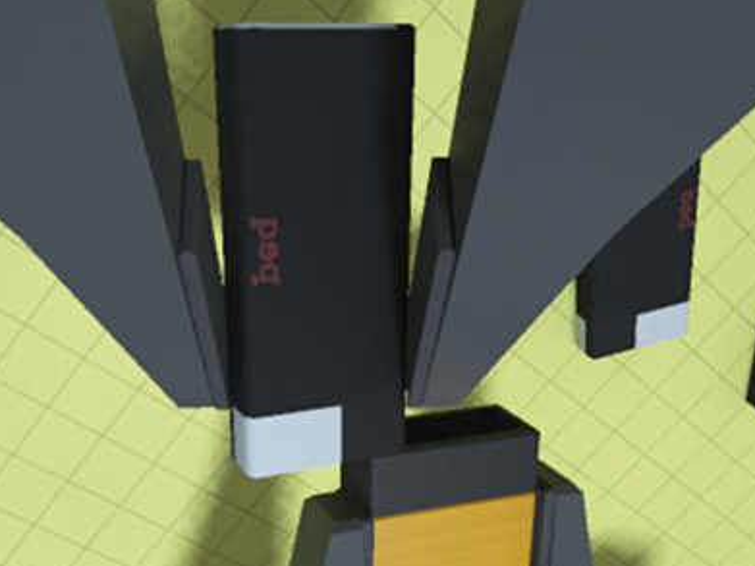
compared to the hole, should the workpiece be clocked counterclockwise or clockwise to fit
clockwise

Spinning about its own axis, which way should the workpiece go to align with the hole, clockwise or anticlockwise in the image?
It should go clockwise.

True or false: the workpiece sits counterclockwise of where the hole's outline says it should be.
True.

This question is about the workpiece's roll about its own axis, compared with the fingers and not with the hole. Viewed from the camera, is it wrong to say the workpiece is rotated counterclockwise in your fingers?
No

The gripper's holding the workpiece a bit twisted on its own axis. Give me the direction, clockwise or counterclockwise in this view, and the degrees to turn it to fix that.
Clockwise, 23°

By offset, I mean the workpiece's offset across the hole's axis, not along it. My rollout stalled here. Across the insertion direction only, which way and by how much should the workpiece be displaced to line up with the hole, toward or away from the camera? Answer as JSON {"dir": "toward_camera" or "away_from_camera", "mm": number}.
{"dir": "away_from_camera", "mm": 13}

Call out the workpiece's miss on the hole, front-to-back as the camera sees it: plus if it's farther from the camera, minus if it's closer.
-13 mm

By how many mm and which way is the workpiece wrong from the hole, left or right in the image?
16 mm left

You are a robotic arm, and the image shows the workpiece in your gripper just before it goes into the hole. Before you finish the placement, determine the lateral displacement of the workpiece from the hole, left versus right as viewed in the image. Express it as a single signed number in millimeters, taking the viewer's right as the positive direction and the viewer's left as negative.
-16 mm
